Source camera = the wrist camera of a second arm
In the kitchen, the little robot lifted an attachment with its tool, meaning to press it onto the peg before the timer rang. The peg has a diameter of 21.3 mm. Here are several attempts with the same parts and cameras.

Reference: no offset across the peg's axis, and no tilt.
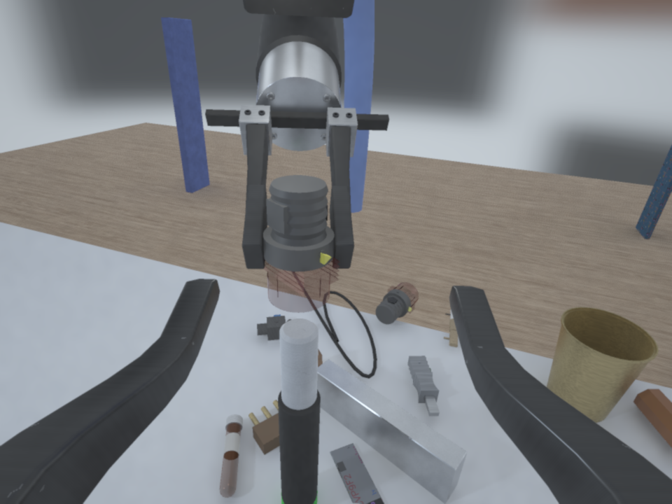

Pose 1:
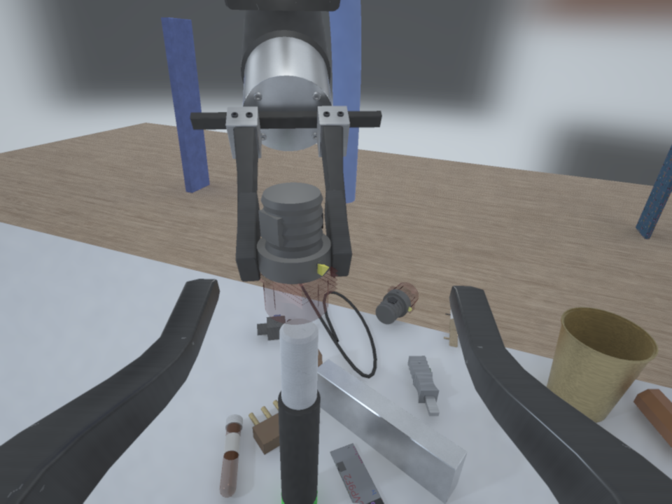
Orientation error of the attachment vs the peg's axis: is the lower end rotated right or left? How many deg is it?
Right, 2 deg
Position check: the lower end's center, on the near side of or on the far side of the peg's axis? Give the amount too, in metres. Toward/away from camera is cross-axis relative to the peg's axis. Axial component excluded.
Near side, 0.0072 m
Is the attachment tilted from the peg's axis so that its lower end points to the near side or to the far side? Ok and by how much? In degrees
Far side, 2 deg
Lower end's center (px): (296, 304)
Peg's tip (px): (299, 328)
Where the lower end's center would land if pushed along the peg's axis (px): (297, 337)

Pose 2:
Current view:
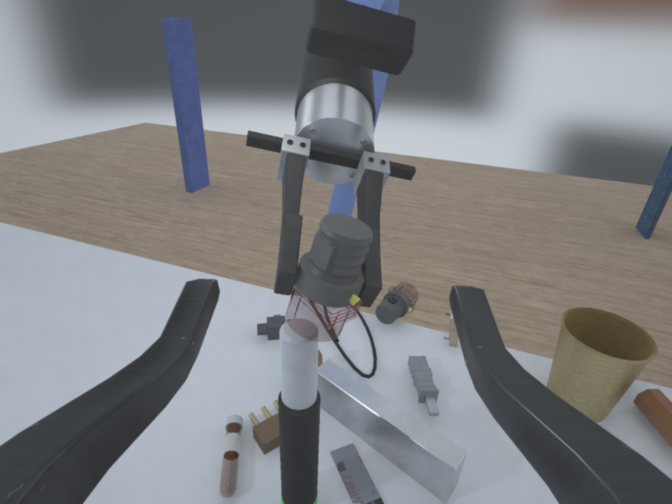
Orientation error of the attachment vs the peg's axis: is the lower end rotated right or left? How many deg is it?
Left, 15 deg
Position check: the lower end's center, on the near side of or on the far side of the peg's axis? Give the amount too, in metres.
Far side, 0.0006 m
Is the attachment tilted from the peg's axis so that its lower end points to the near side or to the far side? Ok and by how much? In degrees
Far side, 2 deg
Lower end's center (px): (313, 321)
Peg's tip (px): (299, 328)
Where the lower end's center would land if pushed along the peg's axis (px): (313, 327)

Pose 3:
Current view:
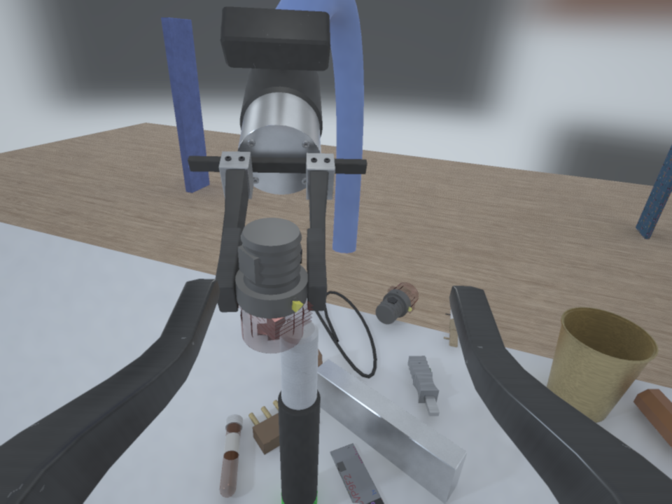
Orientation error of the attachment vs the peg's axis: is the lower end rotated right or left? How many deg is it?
Left, 1 deg
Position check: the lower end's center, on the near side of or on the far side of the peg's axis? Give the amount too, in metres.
Near side, 0.0068 m
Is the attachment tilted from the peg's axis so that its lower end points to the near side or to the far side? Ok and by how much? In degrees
Far side, 5 deg
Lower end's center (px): (272, 330)
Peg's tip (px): (299, 328)
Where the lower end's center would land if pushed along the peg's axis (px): (273, 337)

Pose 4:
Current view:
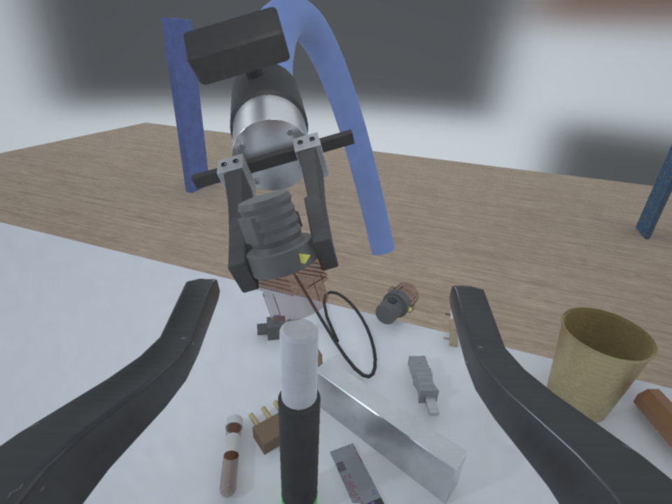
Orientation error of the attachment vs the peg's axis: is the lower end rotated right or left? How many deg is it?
Right, 17 deg
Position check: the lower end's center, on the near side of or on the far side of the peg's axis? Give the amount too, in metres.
Near side, 0.0002 m
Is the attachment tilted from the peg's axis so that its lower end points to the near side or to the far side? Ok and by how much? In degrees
Near side, 11 deg
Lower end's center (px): (299, 305)
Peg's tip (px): (299, 328)
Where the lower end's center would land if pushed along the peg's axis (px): (299, 328)

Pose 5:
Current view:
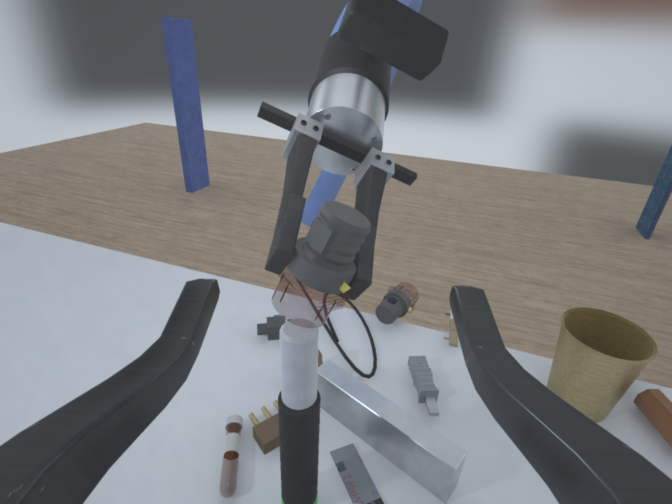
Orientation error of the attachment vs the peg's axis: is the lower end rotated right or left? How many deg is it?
Left, 23 deg
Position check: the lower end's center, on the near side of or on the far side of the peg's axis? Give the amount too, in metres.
Far side, 0.0036 m
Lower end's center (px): (299, 307)
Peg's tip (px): (299, 328)
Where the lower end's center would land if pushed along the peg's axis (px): (299, 324)

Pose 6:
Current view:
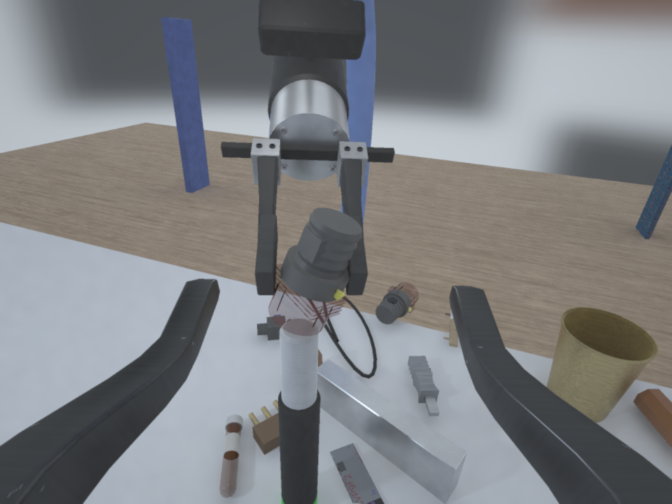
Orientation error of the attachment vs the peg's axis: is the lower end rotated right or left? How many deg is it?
Left, 19 deg
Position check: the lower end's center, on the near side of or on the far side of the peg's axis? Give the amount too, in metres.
Far side, 0.0016 m
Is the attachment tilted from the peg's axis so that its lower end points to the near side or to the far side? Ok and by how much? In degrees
Far side, 2 deg
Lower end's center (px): (296, 315)
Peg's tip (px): (299, 328)
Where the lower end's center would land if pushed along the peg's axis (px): (296, 326)

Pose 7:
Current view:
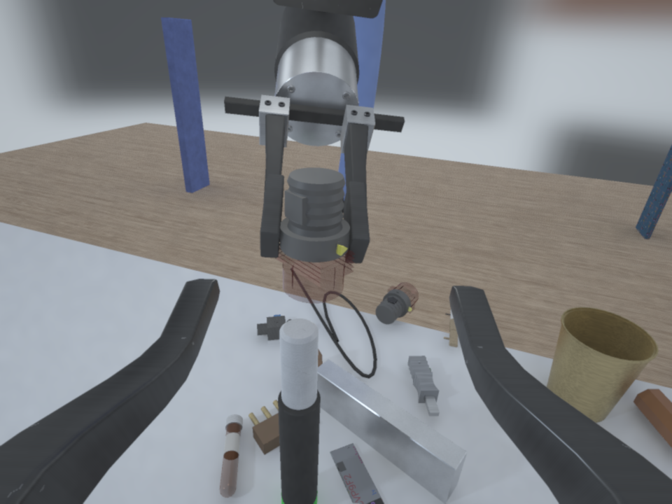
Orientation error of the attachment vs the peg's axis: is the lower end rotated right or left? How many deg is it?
Left, 1 deg
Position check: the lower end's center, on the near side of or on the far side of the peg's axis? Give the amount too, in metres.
Far side, 0.0037 m
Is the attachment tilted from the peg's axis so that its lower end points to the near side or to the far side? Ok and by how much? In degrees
0 deg
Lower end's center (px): (313, 285)
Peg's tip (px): (299, 328)
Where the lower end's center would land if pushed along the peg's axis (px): (312, 323)
